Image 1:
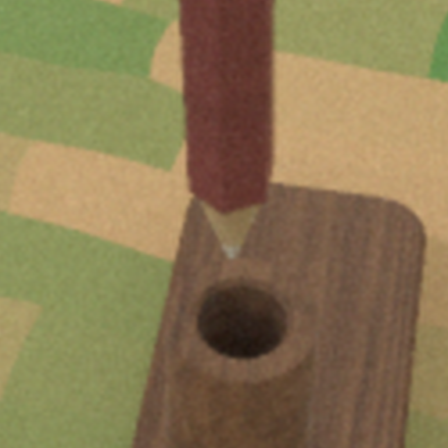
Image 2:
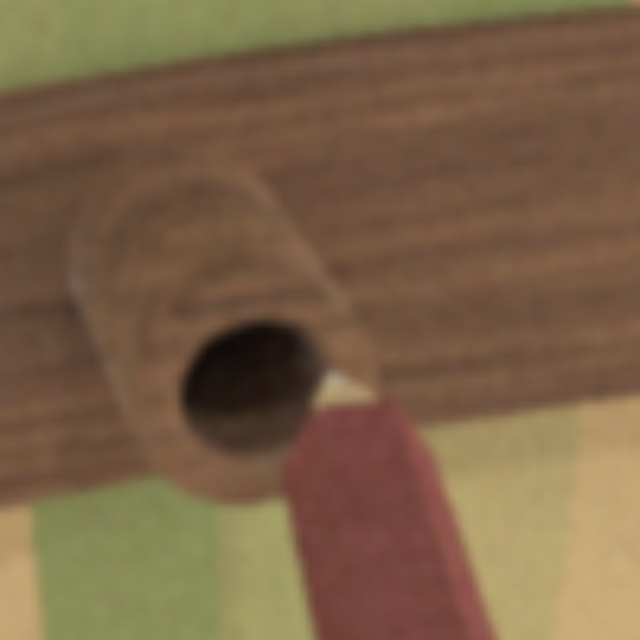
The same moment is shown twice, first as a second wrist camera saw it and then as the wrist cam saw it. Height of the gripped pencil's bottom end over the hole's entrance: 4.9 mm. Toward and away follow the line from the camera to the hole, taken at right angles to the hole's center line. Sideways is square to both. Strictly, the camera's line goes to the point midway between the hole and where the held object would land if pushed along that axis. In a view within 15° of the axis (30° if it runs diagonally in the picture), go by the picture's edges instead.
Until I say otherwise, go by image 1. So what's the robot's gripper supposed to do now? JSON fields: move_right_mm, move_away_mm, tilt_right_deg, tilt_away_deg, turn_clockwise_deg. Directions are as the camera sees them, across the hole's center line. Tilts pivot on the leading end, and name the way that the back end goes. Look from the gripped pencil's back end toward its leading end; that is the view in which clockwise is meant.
{"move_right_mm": 1.3, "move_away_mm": -4.4, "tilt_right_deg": 1, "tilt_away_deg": 7, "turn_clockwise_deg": 0}
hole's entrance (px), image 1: [242, 318]
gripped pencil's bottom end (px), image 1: [232, 254]
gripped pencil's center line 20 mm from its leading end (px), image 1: [230, 139]
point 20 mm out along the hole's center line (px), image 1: [247, 189]
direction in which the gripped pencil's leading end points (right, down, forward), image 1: [0.02, 0.66, 0.75]
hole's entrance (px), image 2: [254, 392]
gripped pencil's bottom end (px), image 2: [334, 380]
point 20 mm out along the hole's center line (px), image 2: [321, 512]
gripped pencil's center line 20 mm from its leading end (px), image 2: [368, 506]
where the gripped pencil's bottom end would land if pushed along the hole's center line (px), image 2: [318, 355]
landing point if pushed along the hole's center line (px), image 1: [231, 283]
